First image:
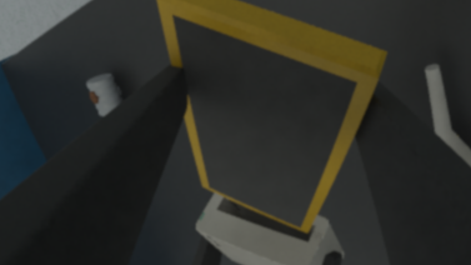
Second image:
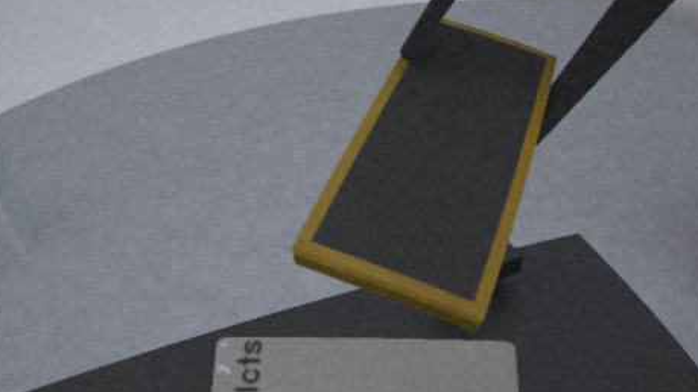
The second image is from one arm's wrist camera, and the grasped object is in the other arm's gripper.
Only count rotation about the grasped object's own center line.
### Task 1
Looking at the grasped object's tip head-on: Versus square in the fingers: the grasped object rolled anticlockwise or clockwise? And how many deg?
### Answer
22 degrees anticlockwise

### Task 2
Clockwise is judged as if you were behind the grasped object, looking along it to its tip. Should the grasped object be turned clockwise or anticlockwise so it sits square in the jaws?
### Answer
anticlockwise

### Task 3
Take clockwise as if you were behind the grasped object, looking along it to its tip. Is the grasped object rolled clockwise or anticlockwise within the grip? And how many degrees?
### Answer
22 degrees clockwise
